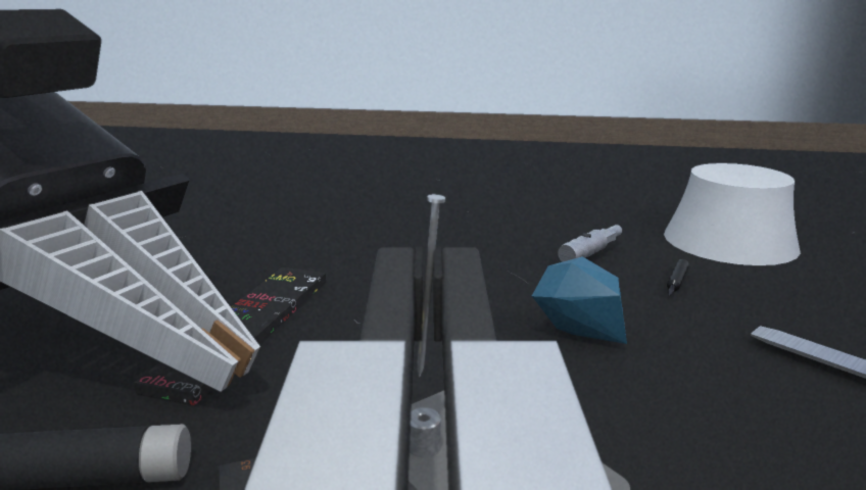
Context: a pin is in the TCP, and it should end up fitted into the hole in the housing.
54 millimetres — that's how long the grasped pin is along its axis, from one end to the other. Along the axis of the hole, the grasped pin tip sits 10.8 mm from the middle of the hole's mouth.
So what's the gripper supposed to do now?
Tilt the pin's top 5° left and 2° to the near side, pivoting on its tip. Move the pin 1 mm right and 4 mm to the near side. Then slide it straight in.

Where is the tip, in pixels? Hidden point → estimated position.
(419, 376)

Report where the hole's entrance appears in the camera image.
(423, 417)

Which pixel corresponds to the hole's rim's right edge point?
(429, 417)

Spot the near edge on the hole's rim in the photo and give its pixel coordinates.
(423, 420)

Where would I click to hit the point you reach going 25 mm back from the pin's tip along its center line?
(426, 298)

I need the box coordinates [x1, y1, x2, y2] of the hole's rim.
[418, 413, 429, 420]

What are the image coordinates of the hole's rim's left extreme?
(417, 417)

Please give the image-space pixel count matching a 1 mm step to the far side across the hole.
2.1

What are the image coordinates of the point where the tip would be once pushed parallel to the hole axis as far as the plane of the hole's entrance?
(419, 408)

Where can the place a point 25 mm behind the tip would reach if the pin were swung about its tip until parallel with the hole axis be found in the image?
(418, 299)

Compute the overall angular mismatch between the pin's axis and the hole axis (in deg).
5°
